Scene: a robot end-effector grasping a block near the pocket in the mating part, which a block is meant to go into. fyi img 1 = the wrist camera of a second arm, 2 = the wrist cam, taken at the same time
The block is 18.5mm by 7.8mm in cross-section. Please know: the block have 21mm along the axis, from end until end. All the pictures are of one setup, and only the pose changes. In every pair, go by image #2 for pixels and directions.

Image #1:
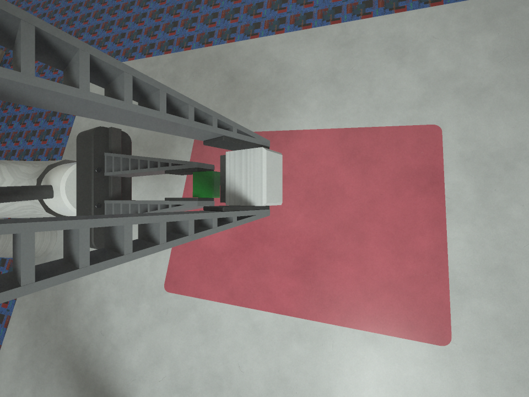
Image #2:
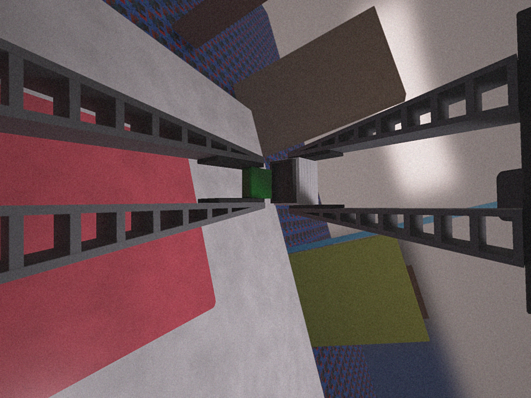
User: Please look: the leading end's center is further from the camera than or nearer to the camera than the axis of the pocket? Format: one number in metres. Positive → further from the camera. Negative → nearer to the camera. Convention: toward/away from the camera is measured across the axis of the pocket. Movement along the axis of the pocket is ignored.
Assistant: +0.001

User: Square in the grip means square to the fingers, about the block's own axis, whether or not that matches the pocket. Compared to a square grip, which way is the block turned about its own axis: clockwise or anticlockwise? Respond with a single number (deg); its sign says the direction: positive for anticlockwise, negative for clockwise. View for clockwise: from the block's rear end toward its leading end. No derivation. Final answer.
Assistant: 0.0

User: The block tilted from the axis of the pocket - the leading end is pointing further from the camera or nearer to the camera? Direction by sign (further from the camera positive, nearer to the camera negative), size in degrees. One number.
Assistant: 0.0
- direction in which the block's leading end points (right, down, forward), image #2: [0.63, 0.02, 0.77]
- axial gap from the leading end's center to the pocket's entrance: 0.013 m

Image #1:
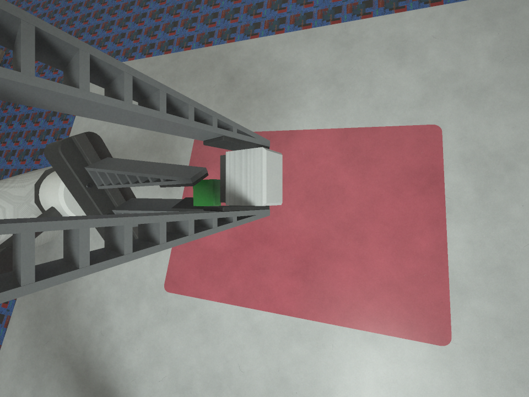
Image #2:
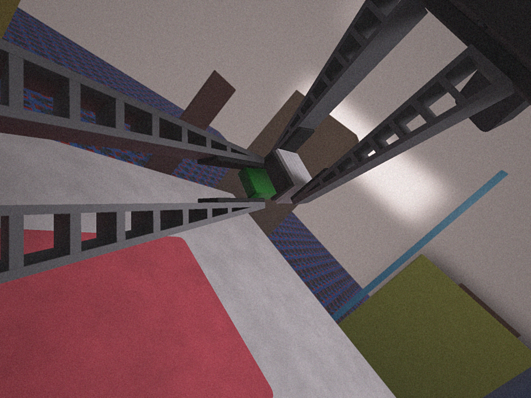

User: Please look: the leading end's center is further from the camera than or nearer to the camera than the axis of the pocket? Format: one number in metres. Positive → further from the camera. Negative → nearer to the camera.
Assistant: -0.006

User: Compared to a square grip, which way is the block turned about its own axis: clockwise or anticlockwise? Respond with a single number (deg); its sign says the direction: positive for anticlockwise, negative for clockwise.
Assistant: +28.9

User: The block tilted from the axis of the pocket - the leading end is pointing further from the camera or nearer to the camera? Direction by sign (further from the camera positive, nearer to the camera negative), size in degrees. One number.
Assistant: 0.0
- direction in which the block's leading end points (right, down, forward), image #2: [0.63, 0.00, 0.77]
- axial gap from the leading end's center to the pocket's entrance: 0.011 m

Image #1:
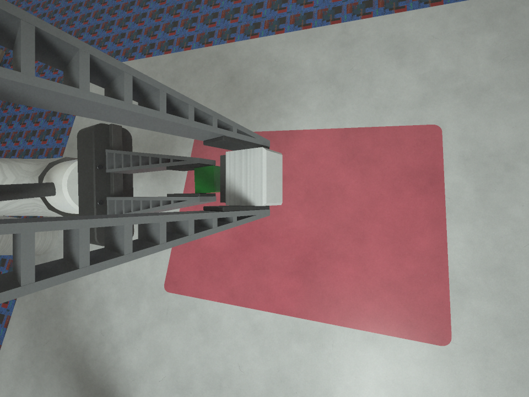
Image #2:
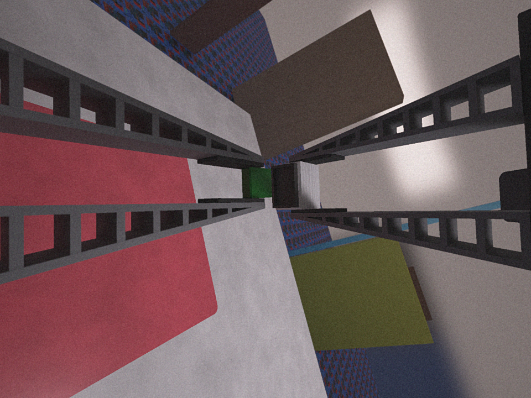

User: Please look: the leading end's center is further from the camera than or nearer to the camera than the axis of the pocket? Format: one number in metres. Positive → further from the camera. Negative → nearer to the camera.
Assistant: +0.003

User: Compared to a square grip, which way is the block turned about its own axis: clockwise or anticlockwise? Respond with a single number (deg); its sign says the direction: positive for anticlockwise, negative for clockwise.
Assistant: 0.0

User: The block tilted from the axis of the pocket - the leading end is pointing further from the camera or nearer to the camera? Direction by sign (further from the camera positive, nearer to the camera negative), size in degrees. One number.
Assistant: +0.3
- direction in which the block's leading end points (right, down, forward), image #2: [0.63, -0.03, 0.77]
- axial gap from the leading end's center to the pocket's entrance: 0.013 m

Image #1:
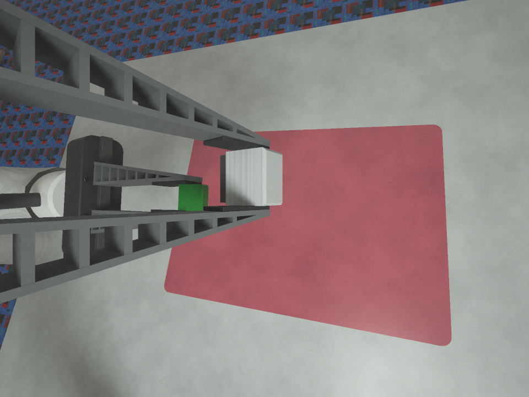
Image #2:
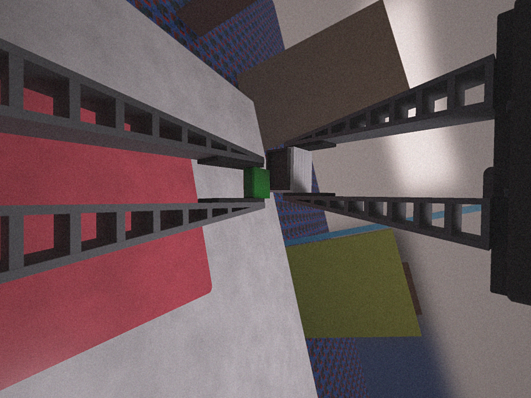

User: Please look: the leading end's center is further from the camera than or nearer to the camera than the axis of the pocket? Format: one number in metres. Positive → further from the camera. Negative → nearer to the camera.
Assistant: -0.006

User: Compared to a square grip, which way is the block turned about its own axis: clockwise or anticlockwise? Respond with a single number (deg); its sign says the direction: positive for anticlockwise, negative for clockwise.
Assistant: 0.0

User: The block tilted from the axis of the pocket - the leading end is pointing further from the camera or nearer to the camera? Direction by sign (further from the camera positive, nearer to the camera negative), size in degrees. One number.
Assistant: +10.0
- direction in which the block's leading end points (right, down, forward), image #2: [0.49, 0.01, 0.87]
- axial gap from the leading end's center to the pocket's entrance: 0.018 m
